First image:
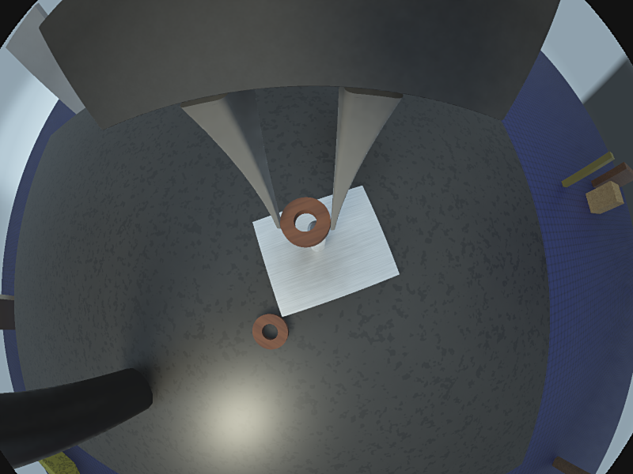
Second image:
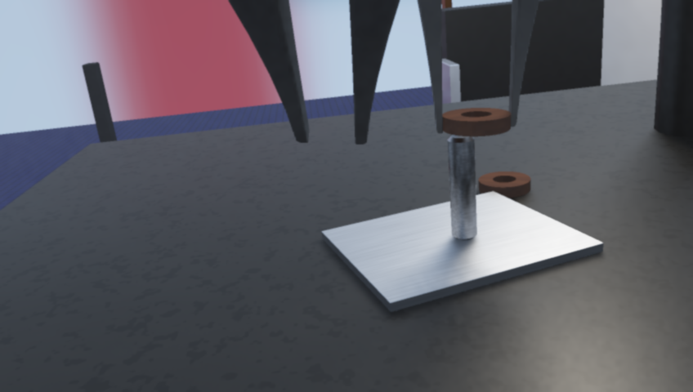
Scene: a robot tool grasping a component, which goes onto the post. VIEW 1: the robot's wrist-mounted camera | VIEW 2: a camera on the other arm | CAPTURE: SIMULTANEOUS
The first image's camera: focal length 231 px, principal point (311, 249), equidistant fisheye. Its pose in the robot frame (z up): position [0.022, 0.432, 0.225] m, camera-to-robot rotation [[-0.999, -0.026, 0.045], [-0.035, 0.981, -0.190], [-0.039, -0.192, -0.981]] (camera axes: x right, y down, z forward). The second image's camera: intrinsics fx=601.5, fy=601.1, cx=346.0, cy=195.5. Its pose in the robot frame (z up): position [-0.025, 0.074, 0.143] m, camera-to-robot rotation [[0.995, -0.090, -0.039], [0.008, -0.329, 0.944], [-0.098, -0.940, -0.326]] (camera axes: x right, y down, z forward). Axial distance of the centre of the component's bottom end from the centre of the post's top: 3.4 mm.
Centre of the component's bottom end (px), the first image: (306, 223)
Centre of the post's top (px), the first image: (316, 228)
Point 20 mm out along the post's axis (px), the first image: (316, 219)
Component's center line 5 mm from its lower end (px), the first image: (305, 221)
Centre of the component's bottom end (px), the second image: (476, 128)
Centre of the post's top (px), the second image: (460, 135)
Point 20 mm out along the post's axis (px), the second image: (459, 98)
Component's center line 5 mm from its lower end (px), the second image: (476, 119)
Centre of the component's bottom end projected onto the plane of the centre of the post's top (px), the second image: (476, 135)
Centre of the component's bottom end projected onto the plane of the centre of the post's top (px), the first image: (306, 225)

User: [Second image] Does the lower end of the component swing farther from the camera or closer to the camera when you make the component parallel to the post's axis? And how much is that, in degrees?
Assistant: Farther, 1°

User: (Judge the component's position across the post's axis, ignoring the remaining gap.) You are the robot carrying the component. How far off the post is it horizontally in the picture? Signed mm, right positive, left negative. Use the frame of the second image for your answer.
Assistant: +8.0 mm

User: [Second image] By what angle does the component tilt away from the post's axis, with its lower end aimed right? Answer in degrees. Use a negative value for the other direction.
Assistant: -2

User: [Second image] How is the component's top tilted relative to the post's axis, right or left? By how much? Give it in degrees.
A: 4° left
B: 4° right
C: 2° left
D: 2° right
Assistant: D

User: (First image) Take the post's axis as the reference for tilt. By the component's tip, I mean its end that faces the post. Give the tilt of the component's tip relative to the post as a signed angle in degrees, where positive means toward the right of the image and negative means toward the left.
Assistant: +2°

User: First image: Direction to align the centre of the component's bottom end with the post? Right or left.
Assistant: Right

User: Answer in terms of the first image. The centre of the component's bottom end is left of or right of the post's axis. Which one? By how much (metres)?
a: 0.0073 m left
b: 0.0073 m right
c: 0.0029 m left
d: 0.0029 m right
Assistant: a
